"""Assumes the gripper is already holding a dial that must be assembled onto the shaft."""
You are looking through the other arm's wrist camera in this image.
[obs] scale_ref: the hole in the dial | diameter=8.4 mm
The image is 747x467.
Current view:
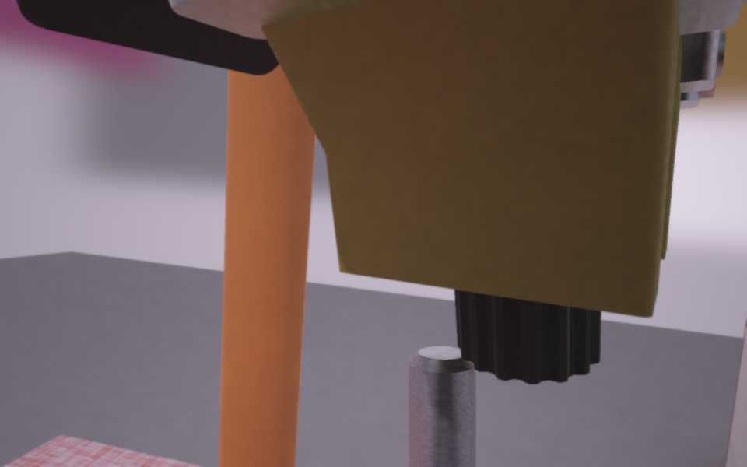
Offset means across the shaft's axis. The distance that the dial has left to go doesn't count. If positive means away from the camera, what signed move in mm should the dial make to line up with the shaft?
+2.4 mm

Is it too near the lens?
Yes

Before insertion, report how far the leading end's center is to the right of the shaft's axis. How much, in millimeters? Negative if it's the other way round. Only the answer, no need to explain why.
9.5

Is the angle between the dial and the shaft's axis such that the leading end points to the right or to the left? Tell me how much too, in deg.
right, 2.4 deg

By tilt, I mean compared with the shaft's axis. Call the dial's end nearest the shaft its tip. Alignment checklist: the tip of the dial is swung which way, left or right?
right

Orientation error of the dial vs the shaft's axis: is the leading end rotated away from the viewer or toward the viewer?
away

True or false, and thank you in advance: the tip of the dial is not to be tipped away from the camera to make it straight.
True
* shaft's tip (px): (441, 352)
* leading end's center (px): (526, 346)
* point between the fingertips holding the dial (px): (527, 258)
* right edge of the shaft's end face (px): (465, 353)
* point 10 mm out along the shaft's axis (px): (441, 270)
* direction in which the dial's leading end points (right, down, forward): [0.10, 0.96, 0.24]
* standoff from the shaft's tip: 1.9 mm
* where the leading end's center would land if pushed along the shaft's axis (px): (526, 363)
